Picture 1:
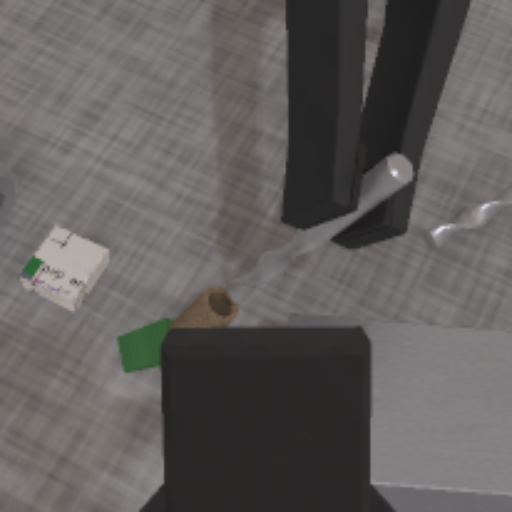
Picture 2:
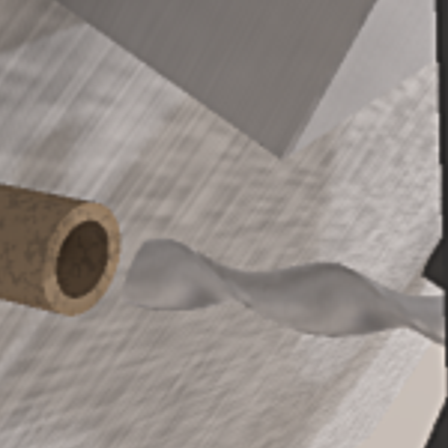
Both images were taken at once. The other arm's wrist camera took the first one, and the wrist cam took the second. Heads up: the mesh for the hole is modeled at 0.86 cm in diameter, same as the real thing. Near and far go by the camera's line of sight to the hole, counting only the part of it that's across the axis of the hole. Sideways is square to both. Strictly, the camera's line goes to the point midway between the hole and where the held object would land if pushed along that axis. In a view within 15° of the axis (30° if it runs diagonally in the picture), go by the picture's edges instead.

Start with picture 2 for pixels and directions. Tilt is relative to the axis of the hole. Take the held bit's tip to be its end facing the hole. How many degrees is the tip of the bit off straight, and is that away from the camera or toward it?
8°, toward the camera
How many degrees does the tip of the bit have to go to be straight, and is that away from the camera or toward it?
8°, away from the camera
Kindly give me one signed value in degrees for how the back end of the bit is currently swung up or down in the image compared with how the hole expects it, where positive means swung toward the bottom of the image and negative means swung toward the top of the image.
-3°
